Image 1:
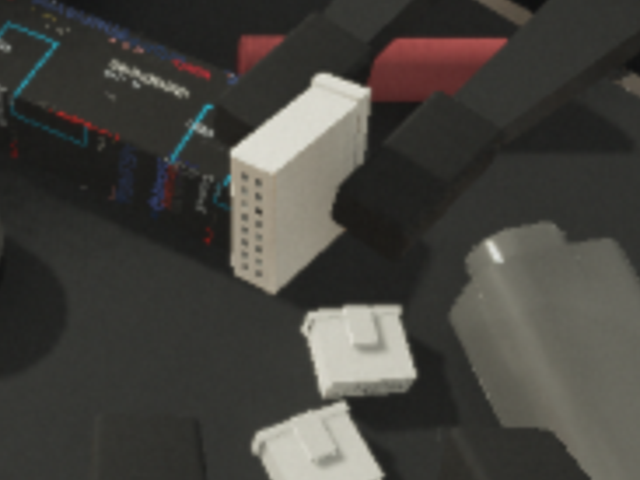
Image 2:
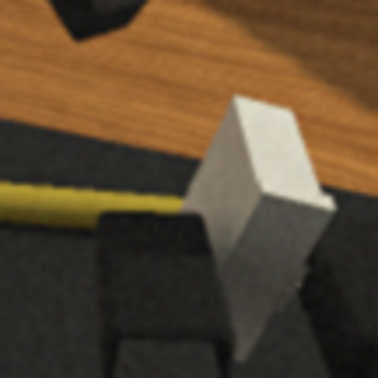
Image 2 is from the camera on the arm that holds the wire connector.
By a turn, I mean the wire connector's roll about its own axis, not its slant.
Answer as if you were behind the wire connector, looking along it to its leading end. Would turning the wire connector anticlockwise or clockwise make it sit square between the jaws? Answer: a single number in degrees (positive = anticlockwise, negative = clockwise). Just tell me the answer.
15
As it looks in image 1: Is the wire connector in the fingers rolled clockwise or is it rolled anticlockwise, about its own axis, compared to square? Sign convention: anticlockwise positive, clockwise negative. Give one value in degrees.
15
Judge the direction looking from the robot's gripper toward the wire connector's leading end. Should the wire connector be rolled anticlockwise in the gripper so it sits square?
Yes
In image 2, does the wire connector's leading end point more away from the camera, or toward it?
Away
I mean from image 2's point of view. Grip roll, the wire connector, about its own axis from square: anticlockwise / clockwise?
Clockwise
